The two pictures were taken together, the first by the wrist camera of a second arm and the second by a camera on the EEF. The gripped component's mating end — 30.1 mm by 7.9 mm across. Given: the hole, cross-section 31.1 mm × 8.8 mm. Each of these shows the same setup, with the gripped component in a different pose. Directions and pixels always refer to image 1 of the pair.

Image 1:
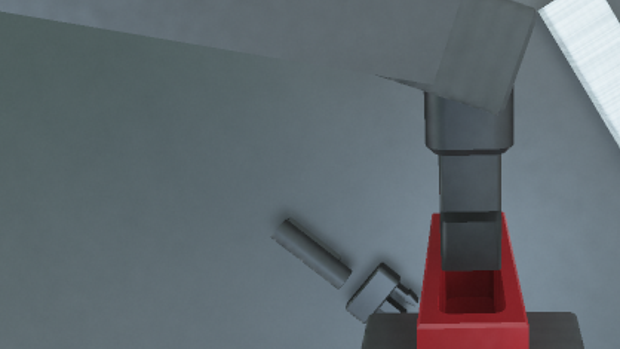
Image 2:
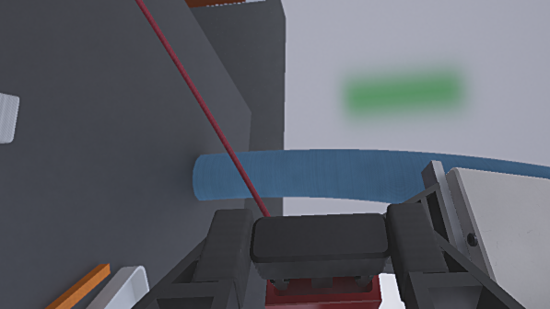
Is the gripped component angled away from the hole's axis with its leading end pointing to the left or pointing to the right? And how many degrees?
0°

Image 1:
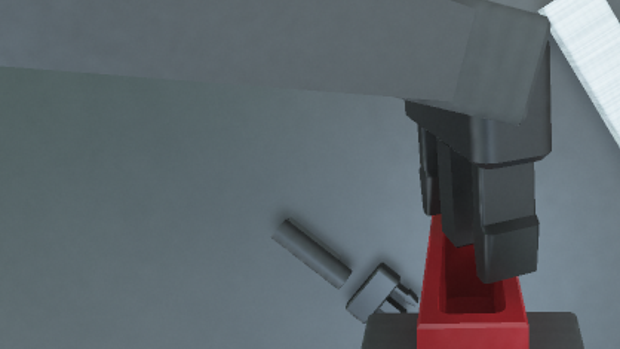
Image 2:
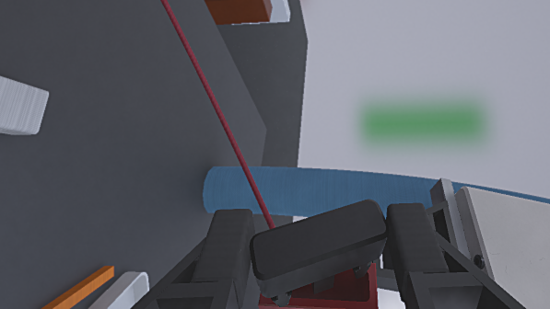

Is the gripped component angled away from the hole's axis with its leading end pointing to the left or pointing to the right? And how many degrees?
2° right
